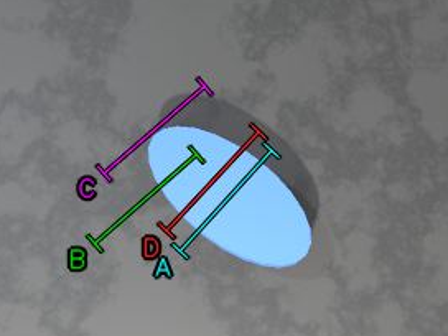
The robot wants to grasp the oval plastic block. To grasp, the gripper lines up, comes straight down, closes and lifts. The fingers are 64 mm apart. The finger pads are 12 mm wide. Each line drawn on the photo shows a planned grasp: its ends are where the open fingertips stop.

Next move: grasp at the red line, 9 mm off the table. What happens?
It's held firmly, and lifts cleanly.
